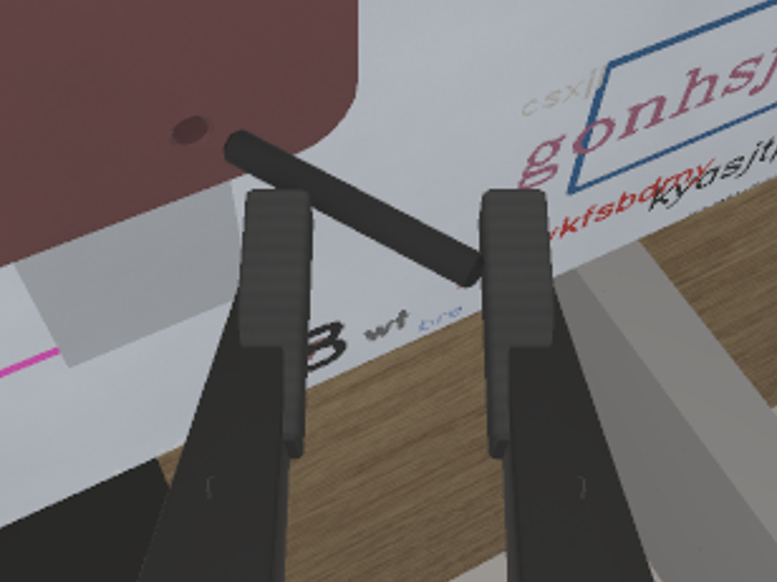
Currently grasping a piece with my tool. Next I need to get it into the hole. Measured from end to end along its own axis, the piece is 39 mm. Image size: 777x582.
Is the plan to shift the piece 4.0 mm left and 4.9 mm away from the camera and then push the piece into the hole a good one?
Not yet. Tilt the piece's tail end 30.5 deg left and 9.7 deg towards the camera, pivoting on its tip. Then make that move, and slide it straight in.
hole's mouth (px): (192, 133)
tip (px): (230, 143)
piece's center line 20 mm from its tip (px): (355, 209)
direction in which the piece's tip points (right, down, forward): [-0.86, -0.46, 0.22]
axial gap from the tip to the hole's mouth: 8.8 mm
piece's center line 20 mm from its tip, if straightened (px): (292, 252)
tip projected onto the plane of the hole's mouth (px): (206, 100)
